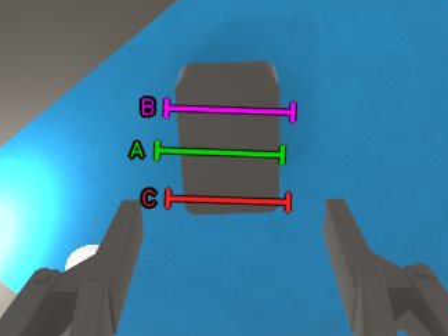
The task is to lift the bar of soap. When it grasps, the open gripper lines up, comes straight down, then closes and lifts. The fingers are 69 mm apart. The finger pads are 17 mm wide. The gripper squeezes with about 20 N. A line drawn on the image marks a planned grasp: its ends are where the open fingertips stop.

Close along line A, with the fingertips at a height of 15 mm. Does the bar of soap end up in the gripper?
Yes
